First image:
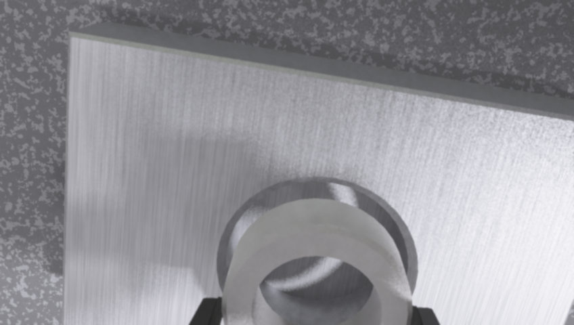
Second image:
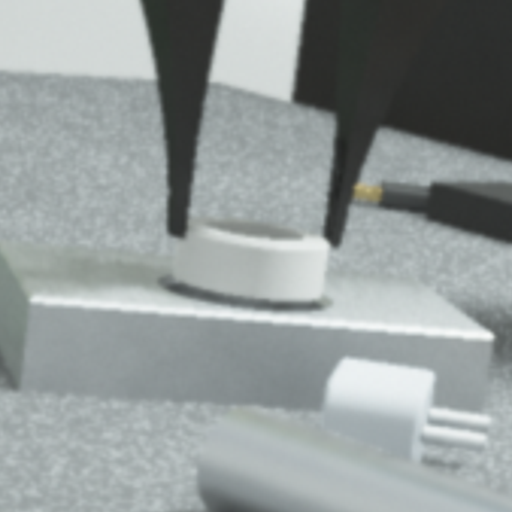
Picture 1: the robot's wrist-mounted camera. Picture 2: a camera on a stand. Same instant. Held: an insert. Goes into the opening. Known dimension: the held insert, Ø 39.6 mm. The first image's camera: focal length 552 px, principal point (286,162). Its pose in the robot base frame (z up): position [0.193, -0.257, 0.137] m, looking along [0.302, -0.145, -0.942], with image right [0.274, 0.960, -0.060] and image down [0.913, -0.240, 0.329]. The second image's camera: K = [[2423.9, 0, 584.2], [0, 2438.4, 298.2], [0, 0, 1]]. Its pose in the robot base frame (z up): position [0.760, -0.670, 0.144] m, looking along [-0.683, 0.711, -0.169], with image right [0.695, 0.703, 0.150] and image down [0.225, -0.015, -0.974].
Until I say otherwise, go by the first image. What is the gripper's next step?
It's lined up and straight, so push it straight in.
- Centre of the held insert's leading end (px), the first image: (315,278)
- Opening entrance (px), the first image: (316,270)
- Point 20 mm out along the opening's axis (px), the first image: (315,322)
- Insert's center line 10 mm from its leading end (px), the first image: (316,302)
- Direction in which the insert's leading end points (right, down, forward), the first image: [0.04, -0.32, 0.95]
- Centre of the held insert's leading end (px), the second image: (247,284)
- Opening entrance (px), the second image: (245,291)
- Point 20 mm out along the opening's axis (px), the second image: (255,217)
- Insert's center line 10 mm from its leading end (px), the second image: (252,247)
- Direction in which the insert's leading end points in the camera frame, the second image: [-0.16, 0.98, 0.15]
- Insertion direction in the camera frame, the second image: [-0.15, 0.97, 0.17]
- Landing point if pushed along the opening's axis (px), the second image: (246,292)
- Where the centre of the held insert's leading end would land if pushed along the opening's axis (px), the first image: (316,273)
